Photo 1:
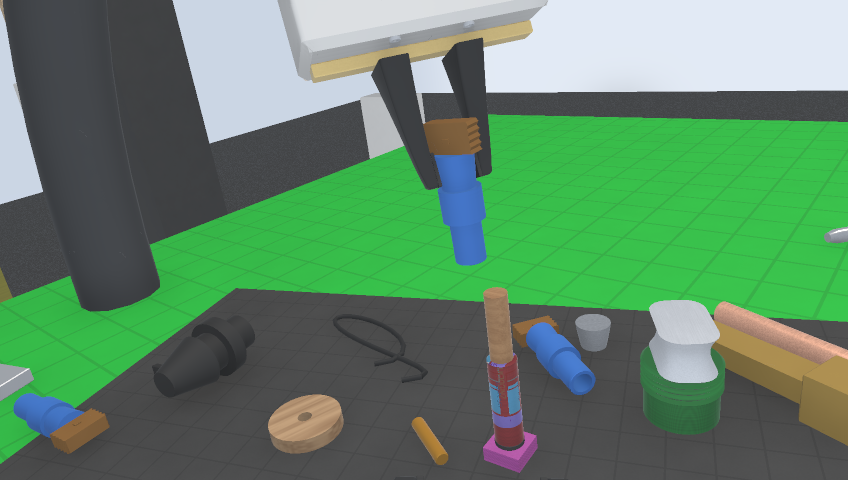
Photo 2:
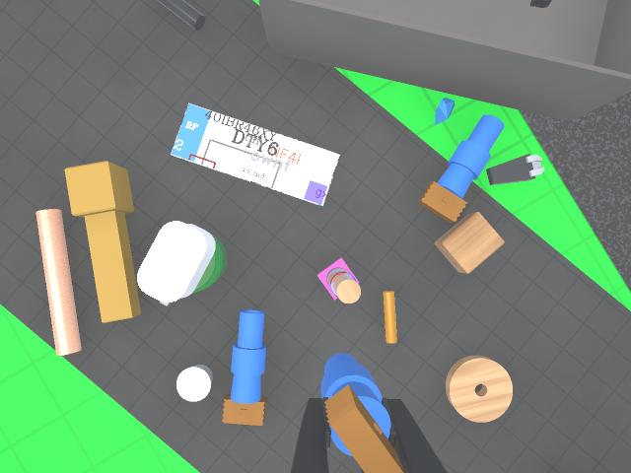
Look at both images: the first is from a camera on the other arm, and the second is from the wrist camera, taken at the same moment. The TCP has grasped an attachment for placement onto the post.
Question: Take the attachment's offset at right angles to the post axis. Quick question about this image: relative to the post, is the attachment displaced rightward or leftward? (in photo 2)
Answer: It's displaced leftward.
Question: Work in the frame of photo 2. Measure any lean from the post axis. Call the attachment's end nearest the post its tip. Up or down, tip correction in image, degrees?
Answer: Down 2.0°
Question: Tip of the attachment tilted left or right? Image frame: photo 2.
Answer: Left
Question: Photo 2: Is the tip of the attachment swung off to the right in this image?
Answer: No.
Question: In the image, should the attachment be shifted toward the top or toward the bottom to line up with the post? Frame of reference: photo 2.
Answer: Toward the top
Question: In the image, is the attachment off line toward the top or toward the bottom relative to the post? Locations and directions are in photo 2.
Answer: Toward the bottom
